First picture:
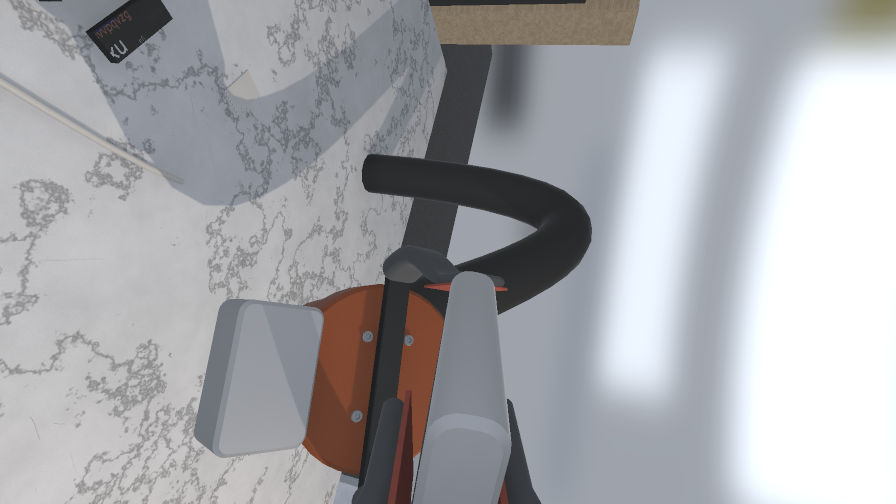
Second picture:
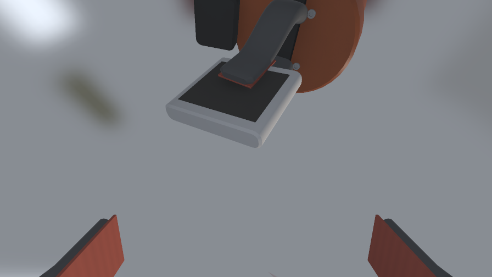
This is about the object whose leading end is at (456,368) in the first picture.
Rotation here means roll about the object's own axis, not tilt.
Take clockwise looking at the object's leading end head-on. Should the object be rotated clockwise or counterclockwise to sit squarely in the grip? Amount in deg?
9° clockwise
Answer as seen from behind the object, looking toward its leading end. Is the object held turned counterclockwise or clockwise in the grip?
clockwise
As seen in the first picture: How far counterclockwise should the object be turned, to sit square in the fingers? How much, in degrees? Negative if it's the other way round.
9
